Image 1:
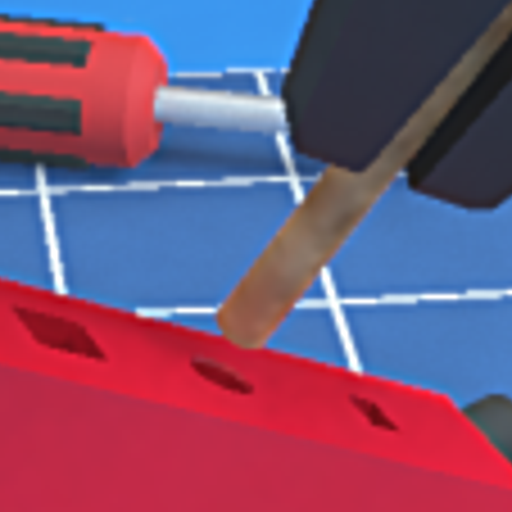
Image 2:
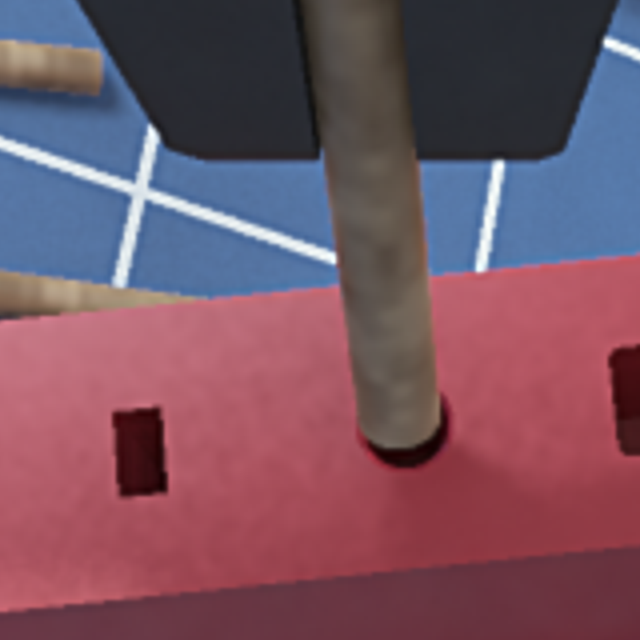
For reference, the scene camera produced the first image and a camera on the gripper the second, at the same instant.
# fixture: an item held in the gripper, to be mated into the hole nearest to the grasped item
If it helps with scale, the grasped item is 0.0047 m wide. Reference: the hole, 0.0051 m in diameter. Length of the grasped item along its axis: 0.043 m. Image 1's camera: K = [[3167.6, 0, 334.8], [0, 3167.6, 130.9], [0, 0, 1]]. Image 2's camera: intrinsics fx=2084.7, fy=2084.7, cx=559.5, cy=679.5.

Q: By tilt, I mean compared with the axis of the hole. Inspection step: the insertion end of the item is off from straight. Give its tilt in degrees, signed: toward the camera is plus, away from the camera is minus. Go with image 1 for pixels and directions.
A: -20°

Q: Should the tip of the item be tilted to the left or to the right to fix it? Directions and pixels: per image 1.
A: The tip should be tilted to the right.

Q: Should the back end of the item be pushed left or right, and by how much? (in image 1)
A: Left, 9°
